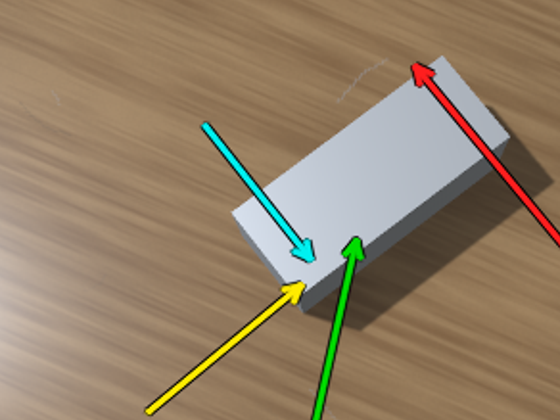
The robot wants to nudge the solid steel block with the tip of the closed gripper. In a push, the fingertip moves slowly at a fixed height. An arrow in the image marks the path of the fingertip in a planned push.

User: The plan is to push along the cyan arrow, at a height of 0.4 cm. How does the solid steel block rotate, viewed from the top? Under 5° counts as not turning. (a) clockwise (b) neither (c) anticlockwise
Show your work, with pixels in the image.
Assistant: The push goes from (205, 125) to (310, 258).
In the image, it goes mostly down.
The center of mass is at (370, 188). Projected to the push's height, it's at (370, 194).
The push's line passes left of the center of mass.
Pushing down, left of the center of mass, turns it counterclockwise.
Answer: c
